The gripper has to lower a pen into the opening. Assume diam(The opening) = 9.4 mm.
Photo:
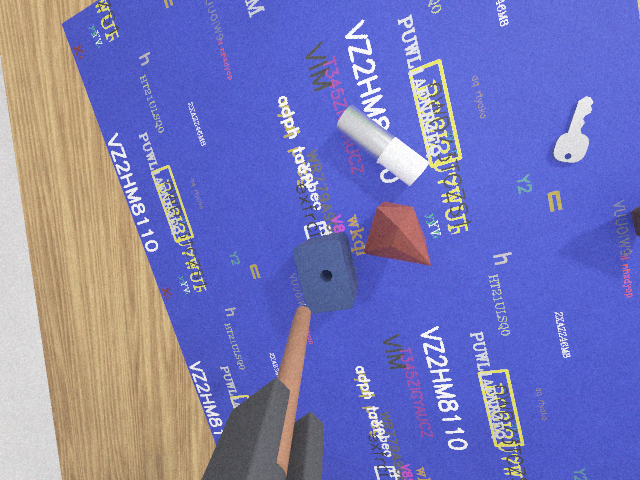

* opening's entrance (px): x=326, y=275
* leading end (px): x=304, y=304
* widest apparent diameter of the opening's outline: 13 px
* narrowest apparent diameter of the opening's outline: 12 px
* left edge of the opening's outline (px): x=319, y=275
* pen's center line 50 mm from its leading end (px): x=292, y=362
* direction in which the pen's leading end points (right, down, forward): [0.02, -0.20, 0.98]
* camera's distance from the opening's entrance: 19.3 cm
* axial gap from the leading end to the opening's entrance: 42 mm
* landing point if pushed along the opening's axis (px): x=321, y=280
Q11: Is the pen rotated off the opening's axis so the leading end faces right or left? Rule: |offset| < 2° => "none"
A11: left
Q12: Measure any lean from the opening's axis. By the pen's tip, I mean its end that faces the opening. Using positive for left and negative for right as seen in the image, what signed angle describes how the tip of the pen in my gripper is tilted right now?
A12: 11°
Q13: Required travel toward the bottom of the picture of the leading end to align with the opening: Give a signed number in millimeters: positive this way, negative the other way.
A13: -4
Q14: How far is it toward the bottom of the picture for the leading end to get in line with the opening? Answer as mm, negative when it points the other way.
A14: -4
